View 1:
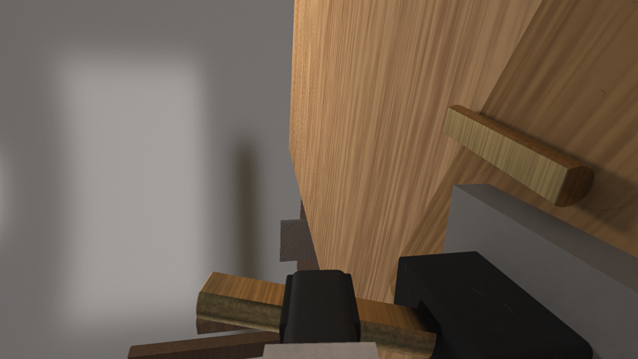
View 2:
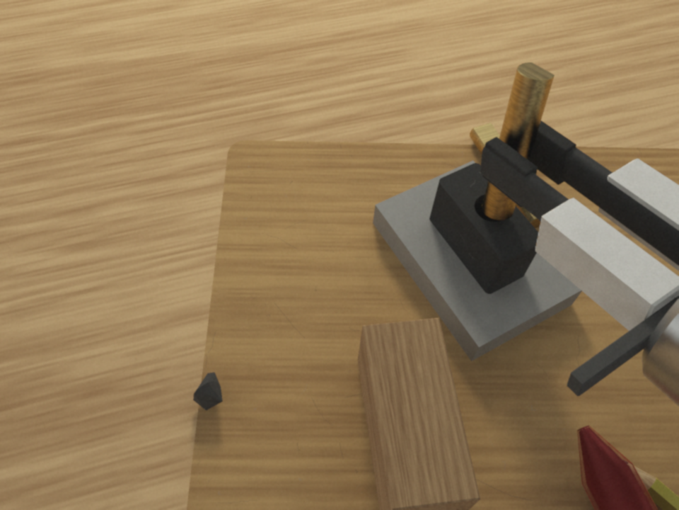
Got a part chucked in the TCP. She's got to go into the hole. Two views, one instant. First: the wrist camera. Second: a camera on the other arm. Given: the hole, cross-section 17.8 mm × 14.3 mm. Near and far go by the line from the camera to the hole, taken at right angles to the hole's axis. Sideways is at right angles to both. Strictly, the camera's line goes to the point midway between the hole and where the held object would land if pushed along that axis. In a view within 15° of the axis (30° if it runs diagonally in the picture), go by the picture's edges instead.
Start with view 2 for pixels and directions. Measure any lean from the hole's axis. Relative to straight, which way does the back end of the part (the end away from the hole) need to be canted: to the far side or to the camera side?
Camera side

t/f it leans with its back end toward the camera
false

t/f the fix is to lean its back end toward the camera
true

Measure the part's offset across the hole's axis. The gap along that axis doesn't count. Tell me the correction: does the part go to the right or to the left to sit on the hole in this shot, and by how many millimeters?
To the left, 3.3 millimeters

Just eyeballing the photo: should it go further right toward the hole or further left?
It should go further left.

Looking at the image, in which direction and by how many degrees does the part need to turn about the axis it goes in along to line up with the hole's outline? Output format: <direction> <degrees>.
clockwise 4

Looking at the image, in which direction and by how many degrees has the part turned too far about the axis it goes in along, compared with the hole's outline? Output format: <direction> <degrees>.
counterclockwise 4

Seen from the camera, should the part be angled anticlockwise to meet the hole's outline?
No

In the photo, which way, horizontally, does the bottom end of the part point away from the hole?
Right

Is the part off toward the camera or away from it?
toward
